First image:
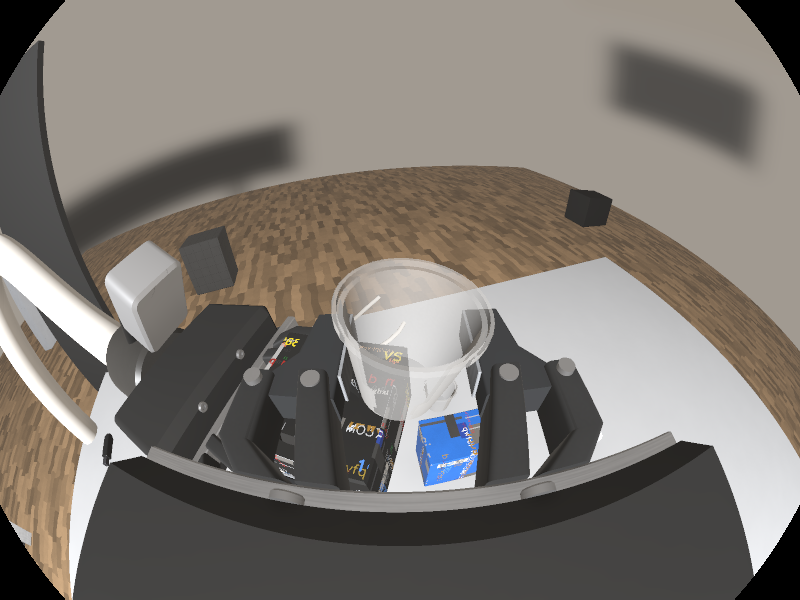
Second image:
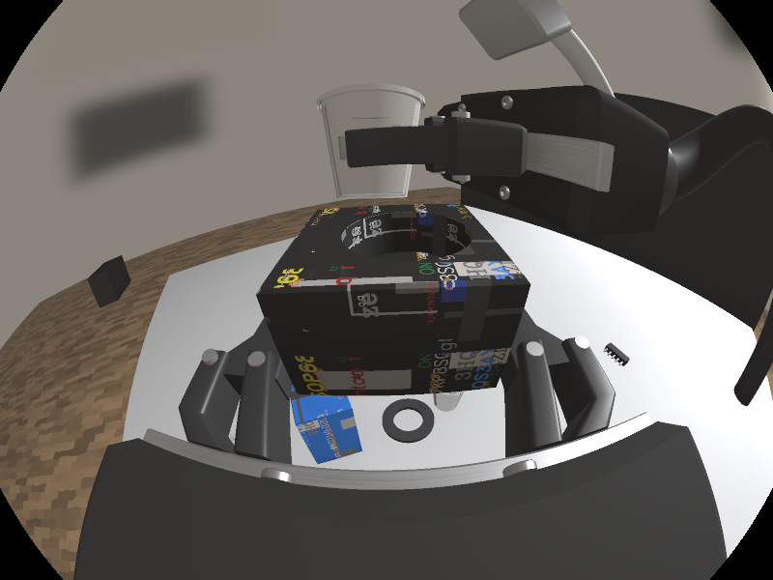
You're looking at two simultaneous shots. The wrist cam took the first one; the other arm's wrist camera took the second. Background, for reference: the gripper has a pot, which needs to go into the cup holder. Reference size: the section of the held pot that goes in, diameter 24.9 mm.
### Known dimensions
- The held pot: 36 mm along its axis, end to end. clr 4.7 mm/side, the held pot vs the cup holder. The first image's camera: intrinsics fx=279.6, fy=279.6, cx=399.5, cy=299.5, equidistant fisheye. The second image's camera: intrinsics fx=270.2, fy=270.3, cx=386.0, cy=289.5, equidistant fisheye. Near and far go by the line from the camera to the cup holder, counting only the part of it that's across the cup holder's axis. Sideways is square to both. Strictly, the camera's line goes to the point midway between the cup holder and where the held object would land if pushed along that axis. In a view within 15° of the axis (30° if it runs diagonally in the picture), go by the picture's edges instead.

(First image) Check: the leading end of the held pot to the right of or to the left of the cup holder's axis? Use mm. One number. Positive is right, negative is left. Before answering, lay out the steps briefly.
Leading end at (398, 385), cup holder at (309, 400)
Gap along the axis ≈ 2.6 mm
Pushed straight in, it lands at (399, 390)
Its miss has a component of 88.4 px right
Scale that way ≈ 3.01 px/mm
Offset = 88.4 / 3.01 = 29.4 mm
Answer: 29.4

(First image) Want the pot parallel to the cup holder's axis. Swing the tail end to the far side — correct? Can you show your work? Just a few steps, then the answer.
Leading end at (398, 385)
30 mm back along its center line: (411, 320)
If it were straight, that would be at (388, 313)
The difference has a component of 11.9 px to the near side
At about 2.81 px/mm, that's 11.9 / 2.81 = 4.2 mm
Its tail end leans asin(4.2 / 30) = 8° that way, so its leading end points to the far side
Answer: yes
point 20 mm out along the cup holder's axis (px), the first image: (289, 362)
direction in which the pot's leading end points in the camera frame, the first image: [-0.11, 0.75, 0.65]
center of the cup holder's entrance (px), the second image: (406, 230)
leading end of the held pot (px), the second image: (372, 196)
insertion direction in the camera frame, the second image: [0.04, 0.83, 0.55]
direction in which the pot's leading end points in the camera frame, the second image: [0.01, 0.93, 0.38]
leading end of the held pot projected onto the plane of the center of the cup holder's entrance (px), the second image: (372, 203)
